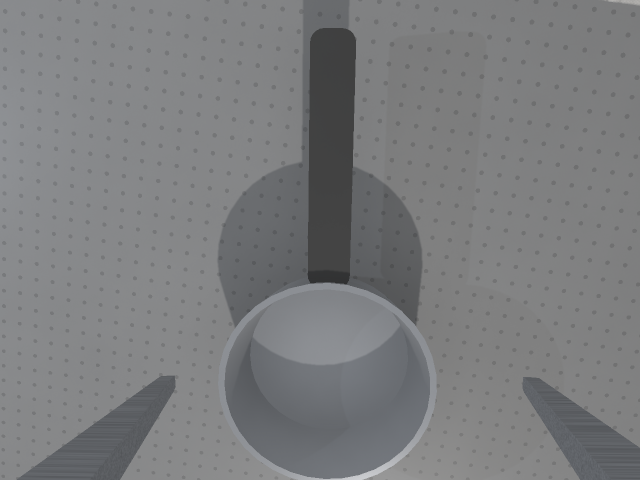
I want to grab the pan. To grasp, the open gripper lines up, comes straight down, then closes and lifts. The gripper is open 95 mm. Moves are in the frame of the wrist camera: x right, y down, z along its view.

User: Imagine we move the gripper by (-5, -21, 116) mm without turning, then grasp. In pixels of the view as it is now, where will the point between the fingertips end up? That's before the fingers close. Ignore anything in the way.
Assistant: (324, 275)

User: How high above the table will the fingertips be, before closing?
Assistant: 45 mm

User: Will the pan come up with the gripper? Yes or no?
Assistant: No

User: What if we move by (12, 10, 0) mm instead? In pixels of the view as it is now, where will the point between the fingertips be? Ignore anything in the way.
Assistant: (389, 417)

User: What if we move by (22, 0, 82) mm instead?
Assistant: (386, 328)

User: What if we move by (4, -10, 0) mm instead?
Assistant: (360, 344)

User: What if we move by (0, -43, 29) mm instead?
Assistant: (341, 228)
